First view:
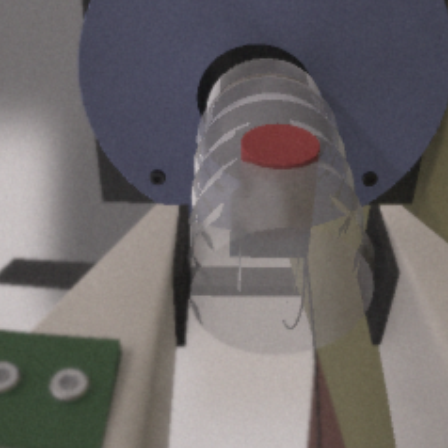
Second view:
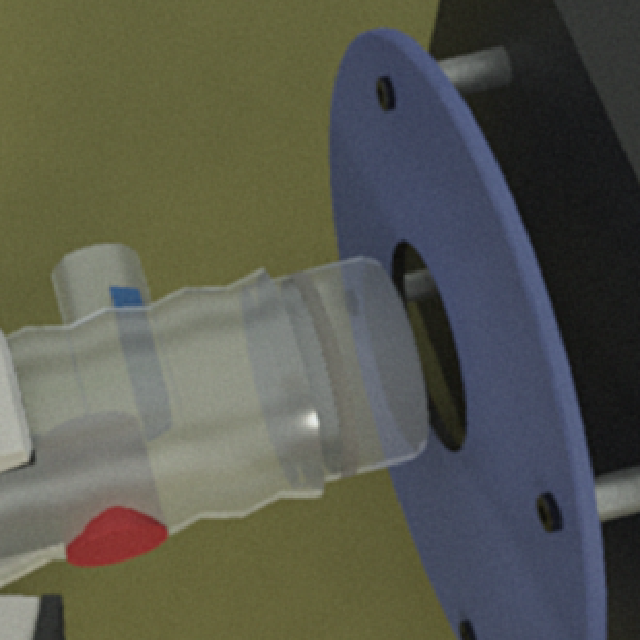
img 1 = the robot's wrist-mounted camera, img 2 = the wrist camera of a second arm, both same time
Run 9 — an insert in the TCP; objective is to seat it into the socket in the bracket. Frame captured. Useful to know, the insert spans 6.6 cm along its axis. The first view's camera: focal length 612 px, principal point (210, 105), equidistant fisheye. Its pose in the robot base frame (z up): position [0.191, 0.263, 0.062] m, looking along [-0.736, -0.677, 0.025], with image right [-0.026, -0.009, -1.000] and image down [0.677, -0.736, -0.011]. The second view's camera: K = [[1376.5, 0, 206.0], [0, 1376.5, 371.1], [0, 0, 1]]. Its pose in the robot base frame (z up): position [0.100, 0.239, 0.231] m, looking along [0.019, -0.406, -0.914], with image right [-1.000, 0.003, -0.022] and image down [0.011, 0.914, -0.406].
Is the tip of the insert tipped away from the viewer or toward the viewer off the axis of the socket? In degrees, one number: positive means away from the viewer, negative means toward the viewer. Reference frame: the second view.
0
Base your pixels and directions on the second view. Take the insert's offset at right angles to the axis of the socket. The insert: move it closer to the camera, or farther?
Closer
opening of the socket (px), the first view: (255, 98)
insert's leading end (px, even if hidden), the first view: (264, 109)
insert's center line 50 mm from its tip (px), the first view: (277, 235)
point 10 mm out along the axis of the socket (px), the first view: (257, 117)
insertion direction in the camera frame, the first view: [0.03, -0.46, 0.89]
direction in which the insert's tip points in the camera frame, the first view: [0.03, -0.46, 0.88]
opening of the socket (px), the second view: (427, 346)
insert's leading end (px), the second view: (394, 355)
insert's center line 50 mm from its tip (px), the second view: (51, 443)
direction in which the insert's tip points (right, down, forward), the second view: [0.97, -0.25, 0.09]
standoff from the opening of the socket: 4.3 mm
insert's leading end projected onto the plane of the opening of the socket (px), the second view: (423, 348)
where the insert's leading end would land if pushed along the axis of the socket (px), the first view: (263, 101)
